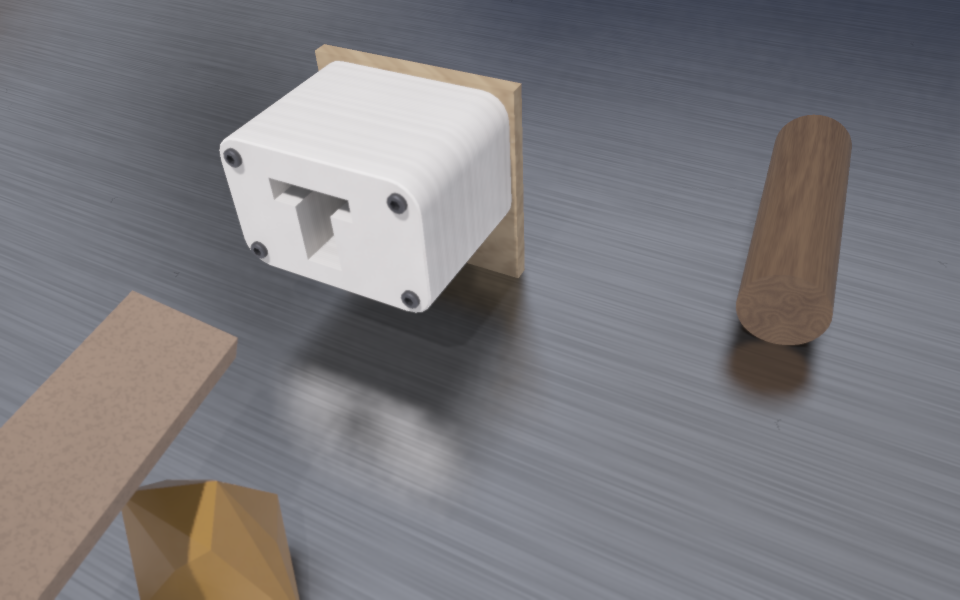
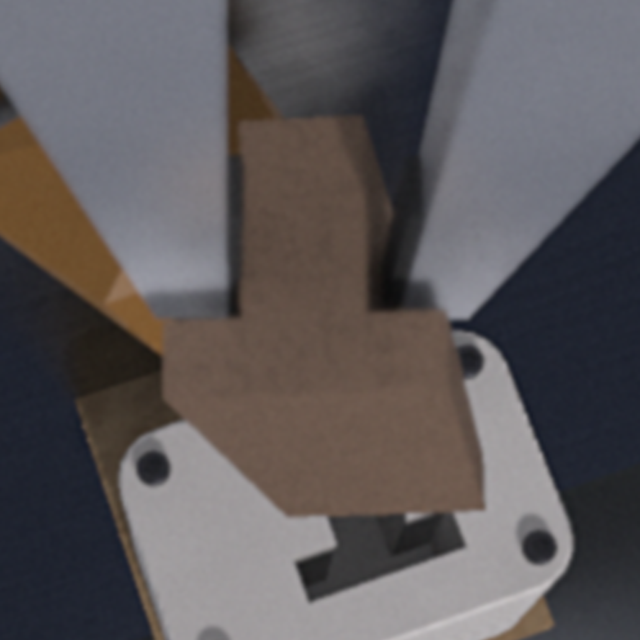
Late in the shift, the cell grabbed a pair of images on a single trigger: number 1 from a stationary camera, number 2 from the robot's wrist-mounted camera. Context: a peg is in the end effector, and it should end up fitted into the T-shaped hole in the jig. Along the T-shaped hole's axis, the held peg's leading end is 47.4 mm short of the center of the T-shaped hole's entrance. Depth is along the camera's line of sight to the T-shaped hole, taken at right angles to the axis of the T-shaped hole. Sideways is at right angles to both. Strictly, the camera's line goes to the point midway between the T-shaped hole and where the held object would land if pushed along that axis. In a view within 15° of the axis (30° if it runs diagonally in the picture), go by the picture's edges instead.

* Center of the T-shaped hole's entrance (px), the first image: (316, 228)
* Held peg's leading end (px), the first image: (184, 349)
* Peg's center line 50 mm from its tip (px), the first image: (20, 548)
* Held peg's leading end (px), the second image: (383, 415)
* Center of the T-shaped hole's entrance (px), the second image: (359, 496)
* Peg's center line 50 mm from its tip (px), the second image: (337, 322)
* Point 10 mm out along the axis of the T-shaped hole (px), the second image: (363, 481)
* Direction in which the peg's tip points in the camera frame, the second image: [0.11, 0.21, 0.97]
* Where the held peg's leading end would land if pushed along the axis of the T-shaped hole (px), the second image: (359, 497)
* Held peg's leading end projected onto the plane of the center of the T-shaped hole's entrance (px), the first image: (316, 228)
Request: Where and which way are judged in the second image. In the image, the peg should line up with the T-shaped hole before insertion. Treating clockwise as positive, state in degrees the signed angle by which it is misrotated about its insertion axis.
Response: +19°
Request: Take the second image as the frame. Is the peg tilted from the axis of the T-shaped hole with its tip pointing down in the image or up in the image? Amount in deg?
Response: Up, 4°
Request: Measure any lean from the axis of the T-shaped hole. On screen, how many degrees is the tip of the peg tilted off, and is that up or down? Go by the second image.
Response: 4°, up
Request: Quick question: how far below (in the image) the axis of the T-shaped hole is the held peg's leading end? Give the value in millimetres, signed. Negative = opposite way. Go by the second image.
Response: 0
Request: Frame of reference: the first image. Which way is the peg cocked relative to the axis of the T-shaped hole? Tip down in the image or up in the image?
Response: Up
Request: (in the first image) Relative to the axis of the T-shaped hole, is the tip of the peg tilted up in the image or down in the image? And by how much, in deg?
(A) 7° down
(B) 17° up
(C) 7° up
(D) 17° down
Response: C
